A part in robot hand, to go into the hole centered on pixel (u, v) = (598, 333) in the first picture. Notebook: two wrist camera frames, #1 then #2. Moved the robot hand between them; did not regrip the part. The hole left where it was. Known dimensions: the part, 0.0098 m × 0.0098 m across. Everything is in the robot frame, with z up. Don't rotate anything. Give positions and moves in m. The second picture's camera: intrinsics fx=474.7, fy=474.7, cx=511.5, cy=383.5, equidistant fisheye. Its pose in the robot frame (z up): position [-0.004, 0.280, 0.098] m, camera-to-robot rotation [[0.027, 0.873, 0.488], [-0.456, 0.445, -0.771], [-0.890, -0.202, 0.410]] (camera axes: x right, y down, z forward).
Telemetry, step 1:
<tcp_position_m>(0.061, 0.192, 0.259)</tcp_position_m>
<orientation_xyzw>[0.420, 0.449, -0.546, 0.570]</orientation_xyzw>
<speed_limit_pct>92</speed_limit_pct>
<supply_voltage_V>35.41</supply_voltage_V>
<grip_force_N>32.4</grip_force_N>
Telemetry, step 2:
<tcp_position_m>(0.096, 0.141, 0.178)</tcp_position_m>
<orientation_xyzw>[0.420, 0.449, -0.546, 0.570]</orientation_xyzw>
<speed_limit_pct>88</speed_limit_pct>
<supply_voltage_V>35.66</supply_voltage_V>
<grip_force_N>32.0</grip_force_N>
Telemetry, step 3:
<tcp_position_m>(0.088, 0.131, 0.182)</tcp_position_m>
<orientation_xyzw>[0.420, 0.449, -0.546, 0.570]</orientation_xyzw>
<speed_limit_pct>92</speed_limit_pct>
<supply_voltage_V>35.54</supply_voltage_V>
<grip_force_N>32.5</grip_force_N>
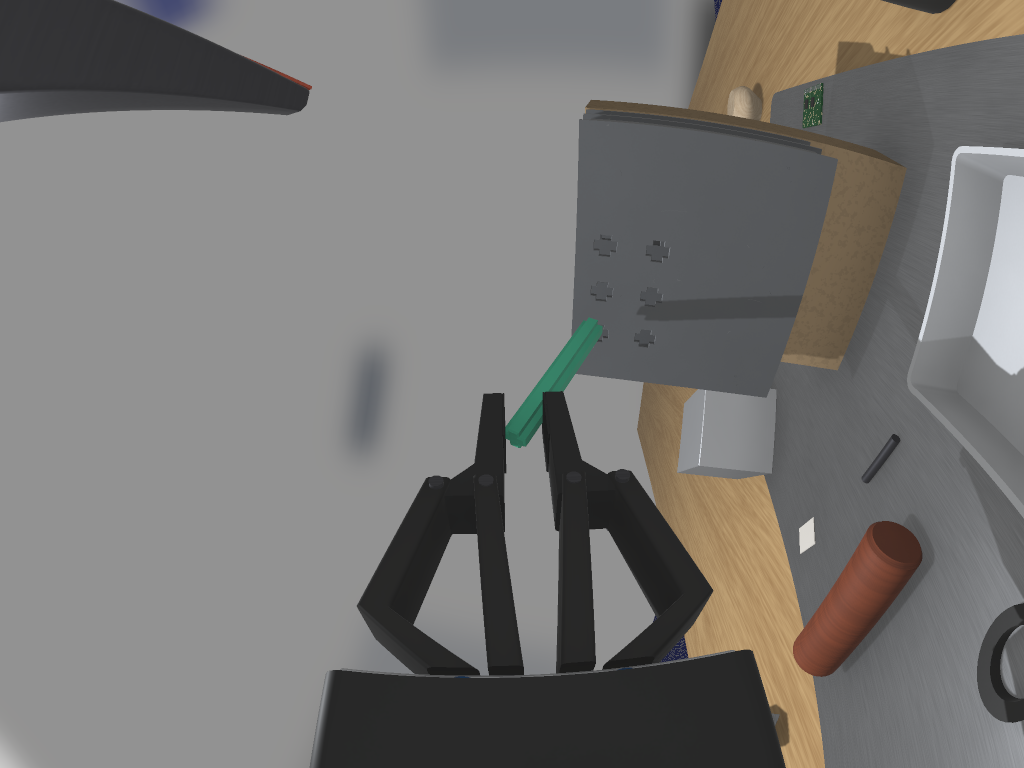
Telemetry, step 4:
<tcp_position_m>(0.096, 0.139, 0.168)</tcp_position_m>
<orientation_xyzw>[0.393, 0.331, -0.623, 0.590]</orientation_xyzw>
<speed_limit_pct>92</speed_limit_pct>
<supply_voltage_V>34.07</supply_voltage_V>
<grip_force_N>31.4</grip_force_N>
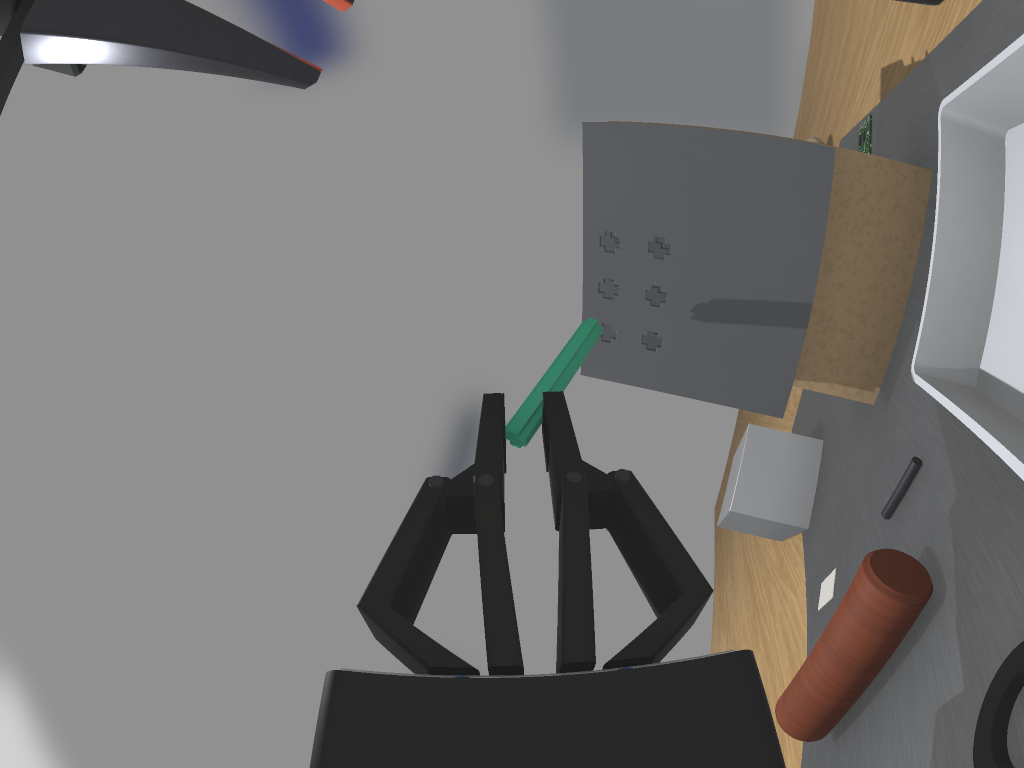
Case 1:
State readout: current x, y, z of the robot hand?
(0.096, 0.139, 0.168)
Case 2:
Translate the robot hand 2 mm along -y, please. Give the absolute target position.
(0.096, 0.137, 0.168)
